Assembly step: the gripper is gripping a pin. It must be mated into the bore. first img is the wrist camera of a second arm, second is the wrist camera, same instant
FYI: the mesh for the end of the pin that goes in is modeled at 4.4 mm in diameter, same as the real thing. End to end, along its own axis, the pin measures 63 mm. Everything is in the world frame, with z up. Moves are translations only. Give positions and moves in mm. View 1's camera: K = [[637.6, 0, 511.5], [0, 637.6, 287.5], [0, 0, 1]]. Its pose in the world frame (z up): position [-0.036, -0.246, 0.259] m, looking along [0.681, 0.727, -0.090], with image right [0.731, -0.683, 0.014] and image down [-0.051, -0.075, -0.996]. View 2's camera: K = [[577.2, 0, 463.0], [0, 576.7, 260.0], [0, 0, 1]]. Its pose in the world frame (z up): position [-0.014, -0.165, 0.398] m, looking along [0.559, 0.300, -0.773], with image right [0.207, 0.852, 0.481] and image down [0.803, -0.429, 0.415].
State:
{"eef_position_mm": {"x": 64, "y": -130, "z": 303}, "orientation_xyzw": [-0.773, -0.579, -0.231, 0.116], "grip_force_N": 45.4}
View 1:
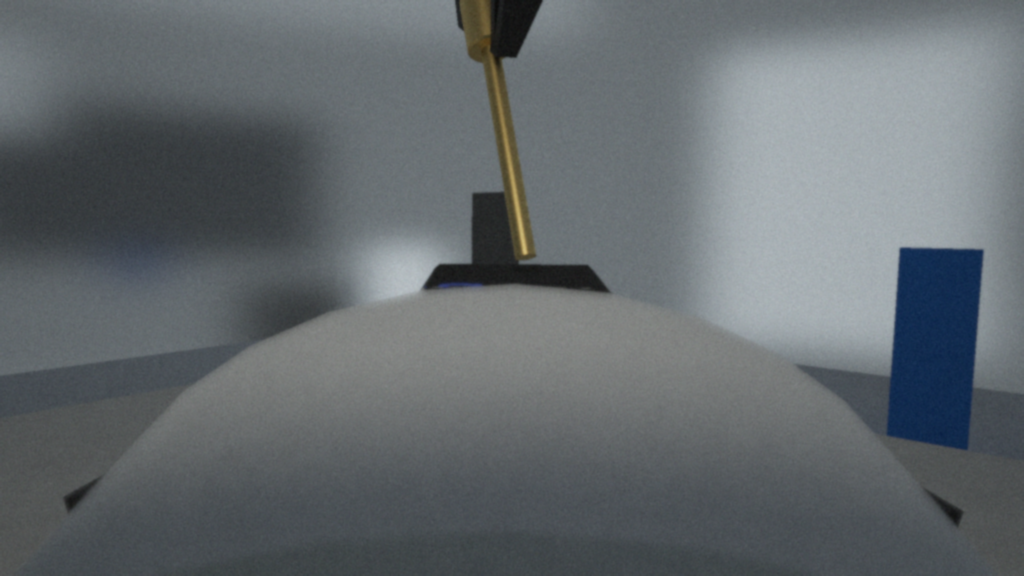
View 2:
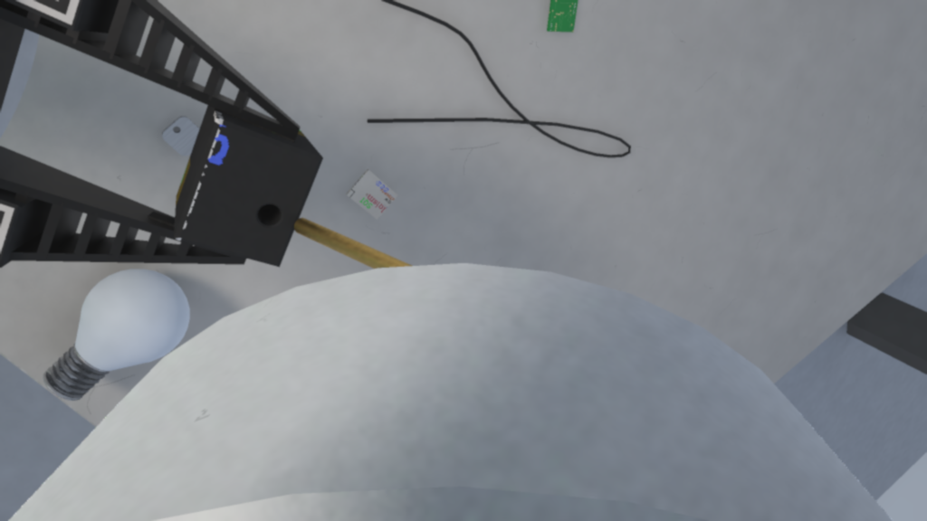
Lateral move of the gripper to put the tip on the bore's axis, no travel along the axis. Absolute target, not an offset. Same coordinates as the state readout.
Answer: {"x": 59, "y": -136, "z": 302}

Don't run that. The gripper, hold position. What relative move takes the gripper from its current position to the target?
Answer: {"x": 0, "y": 0, "z": 0}

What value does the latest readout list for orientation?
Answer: [-0.773, -0.579, -0.231, 0.116]
